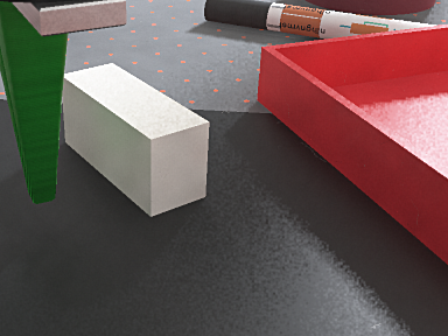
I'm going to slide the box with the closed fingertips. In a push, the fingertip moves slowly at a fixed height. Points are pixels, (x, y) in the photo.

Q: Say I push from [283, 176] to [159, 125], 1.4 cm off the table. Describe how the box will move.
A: It slides along with almost no turn.
